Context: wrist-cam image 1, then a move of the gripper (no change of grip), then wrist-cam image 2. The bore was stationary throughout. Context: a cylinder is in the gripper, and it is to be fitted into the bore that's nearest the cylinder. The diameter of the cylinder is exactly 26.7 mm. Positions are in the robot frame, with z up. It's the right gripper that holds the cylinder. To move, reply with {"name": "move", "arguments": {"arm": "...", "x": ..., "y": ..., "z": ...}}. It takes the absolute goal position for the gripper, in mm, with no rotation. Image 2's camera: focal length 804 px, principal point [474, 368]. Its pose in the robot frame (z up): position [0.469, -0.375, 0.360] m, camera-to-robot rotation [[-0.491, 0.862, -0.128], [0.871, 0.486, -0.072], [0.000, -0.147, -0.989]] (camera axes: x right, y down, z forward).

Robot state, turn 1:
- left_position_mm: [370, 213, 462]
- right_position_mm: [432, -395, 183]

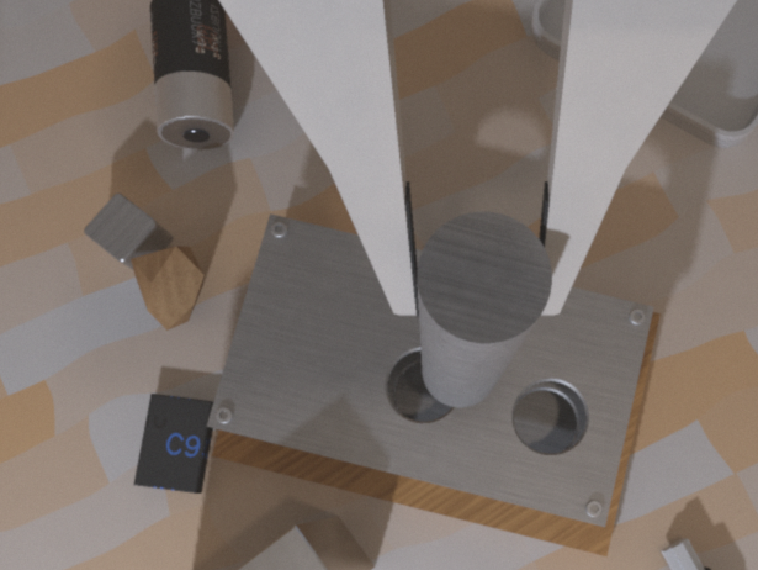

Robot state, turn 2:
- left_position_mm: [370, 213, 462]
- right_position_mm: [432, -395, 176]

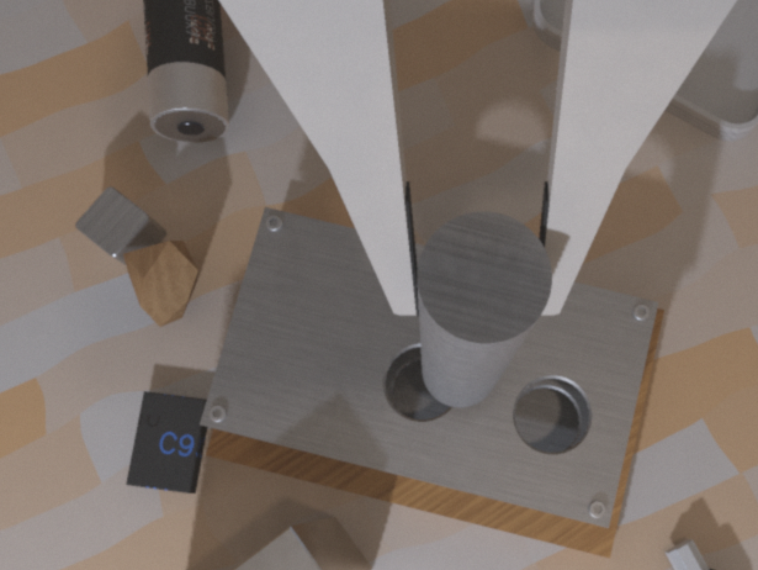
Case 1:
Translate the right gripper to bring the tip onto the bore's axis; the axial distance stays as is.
{"name": "move", "arguments": {"arm": "right", "x": 442, "y": -405, "z": 176}}

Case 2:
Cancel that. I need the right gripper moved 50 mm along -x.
{"name": "move", "arguments": {"arm": "right", "x": 382, "y": -395, "z": 176}}
